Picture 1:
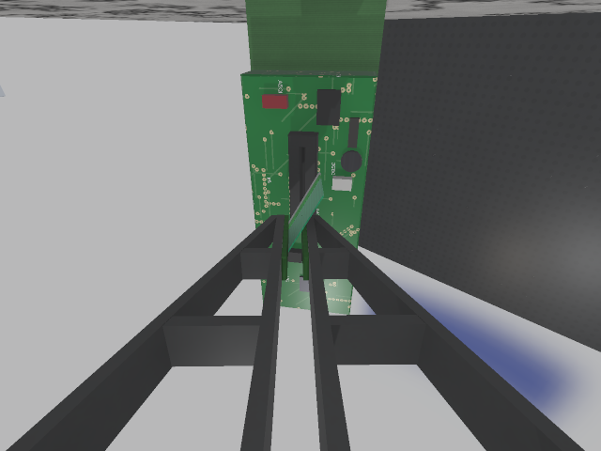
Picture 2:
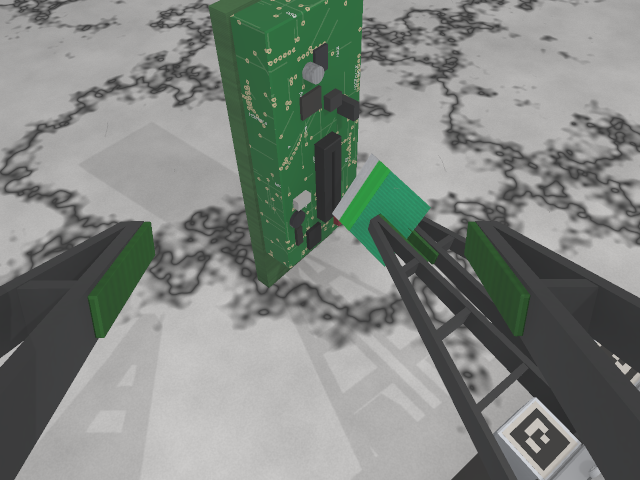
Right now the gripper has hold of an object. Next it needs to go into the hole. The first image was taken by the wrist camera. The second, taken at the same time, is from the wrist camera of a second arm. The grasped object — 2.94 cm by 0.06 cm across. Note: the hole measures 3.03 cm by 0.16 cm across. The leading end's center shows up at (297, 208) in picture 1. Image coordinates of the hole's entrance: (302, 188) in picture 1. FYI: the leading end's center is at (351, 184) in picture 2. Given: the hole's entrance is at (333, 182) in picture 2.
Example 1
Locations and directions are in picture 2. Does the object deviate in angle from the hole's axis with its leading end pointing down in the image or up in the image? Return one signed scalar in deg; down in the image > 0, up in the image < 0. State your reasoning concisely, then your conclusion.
Leading end at (351, 184)
20 mm back along its center line: (388, 220)
If it were straight, that would be at (394, 209)
The difference has a component of 12.6 px down in the image
At about 2.79 px/mm, that's 12.6 / 2.79 = 4.5 mm
Its rear end leans asin(4.5 / 20) = 13° that way, so its leading end points up in the image
Answer: -13

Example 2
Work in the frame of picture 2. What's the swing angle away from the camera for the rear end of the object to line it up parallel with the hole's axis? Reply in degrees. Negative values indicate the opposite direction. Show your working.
If it were straight, the object would be seen about 63° from end-on
It's seen about 68° from end-on
Its rear end leans 68 - 63 = 5° away from the camera, so its leading end points toward the camera
Answer: -5

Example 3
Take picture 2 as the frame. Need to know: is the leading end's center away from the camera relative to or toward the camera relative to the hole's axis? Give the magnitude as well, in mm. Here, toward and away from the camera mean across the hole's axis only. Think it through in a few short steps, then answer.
Picture 2: leading end at (351, 184), hole at (333, 182)
Picture 1: leading end at (297, 208), hole at (302, 188)
Let g be the gap along the axis, d the offset away from picture 2's camera, and s the offset downward in picture 2
s ≈ -2.6 mm
In picture 2 it looks 6.1 mm out along the axis: 0.88 g + 0.48 d = 6.1
In picture 1 it looks 0.9 mm across the axis (right is positive): -0.85 d + 0.53 s = 0.9
Solving: g = 8.4 mm, d = -2.7 mm
Answer: 2.7 mm toward

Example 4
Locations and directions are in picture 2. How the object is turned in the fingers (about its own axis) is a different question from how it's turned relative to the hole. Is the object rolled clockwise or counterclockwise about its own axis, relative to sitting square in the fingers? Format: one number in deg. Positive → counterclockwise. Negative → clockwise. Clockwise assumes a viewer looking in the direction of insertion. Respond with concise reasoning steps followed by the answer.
Across its leading end, its midline runs from (333, 212) to (370, 154)
Square in the fingers, that would run from (345, 206) to (357, 160)
So it's rolled about 30° clockwise
Answer: -30

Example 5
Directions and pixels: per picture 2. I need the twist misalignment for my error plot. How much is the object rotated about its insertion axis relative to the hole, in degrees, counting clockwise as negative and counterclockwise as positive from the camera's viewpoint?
-29°

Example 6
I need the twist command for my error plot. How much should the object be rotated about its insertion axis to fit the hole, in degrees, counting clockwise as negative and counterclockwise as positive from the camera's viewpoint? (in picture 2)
29°

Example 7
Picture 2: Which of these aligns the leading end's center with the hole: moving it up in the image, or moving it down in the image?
down
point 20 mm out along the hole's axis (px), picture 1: (292, 215)
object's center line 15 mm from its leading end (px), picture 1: (295, 223)
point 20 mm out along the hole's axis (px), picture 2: (374, 206)
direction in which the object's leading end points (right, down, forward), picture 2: [-0.65, -0.68, 0.35]
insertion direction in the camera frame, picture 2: [-0.75, -0.49, 0.45]
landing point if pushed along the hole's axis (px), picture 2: (334, 174)
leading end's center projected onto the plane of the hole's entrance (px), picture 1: (301, 197)
